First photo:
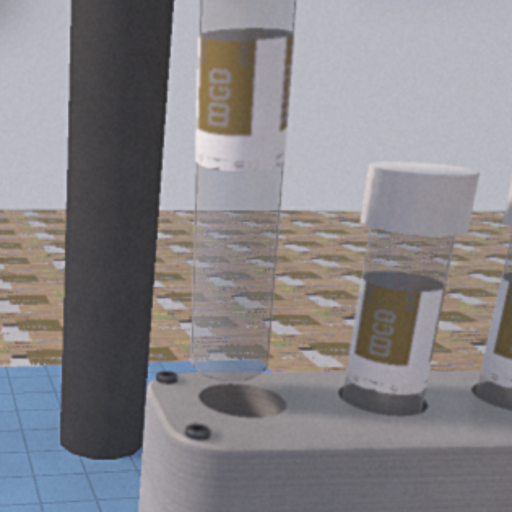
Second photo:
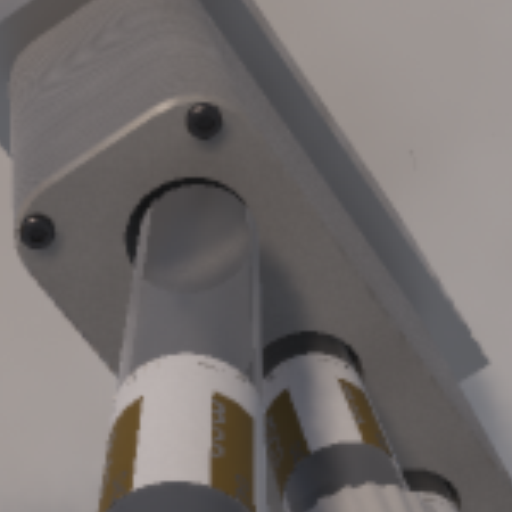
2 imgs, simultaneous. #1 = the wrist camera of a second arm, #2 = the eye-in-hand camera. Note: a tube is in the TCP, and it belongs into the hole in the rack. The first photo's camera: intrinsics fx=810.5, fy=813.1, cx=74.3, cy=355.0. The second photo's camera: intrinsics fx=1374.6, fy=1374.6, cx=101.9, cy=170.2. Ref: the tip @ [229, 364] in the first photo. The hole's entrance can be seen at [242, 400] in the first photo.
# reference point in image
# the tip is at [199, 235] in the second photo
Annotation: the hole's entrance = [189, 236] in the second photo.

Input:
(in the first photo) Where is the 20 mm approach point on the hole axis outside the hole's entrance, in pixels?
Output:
[252, 314]
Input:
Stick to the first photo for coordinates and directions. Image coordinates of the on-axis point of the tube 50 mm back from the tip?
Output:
[240, 137]
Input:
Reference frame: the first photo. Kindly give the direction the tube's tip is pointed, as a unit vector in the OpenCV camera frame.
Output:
[0.04, 0.88, 0.47]
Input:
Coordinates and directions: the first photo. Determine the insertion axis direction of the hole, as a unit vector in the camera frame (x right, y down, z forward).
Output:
[-0.03, 0.94, 0.34]
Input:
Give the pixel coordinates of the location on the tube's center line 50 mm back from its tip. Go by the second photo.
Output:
[186, 441]
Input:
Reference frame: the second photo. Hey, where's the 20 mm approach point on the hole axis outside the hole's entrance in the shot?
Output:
[209, 302]
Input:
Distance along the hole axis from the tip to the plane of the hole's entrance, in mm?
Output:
7.6 mm
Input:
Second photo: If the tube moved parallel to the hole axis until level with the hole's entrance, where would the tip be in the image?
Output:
[192, 212]
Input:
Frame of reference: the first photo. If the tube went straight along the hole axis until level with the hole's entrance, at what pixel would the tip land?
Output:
[225, 395]
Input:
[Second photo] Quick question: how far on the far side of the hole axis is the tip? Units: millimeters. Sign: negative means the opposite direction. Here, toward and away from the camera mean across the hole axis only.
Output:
-3.7
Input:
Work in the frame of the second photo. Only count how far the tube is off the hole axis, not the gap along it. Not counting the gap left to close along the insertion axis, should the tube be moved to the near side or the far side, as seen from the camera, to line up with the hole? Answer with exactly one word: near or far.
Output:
far
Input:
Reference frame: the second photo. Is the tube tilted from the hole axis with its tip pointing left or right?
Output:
Right
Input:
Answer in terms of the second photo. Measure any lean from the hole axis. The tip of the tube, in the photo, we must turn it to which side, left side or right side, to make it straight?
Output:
left
